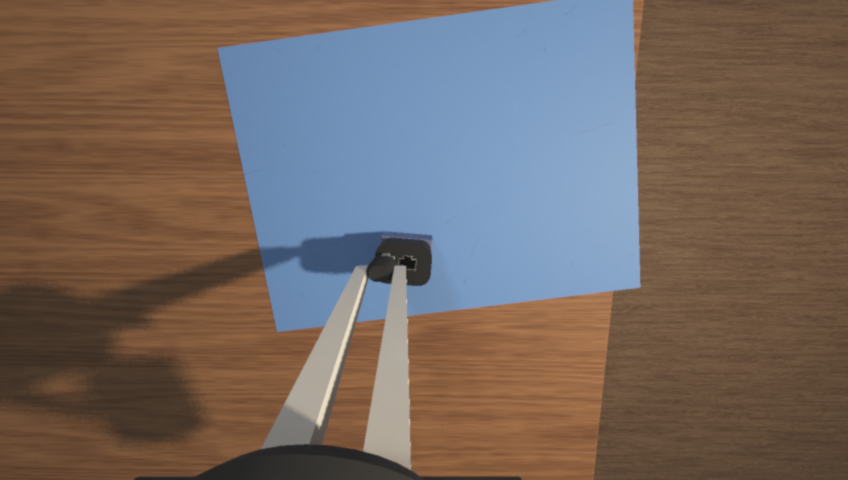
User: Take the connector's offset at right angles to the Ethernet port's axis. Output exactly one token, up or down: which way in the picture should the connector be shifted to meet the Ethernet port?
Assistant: down

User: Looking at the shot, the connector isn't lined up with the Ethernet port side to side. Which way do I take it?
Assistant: Right

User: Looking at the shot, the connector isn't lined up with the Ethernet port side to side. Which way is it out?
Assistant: Left

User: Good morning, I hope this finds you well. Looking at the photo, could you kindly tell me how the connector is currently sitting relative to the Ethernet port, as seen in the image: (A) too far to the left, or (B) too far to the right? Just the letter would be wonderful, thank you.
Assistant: A
